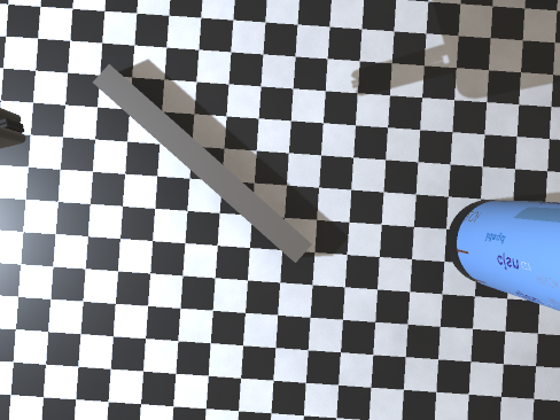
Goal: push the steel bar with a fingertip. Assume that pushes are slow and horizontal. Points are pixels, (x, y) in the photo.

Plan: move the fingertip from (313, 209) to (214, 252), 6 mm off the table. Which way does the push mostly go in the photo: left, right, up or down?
left

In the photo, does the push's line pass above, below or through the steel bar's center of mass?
Below it

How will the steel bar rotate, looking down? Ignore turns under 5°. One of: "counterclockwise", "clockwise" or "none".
clockwise
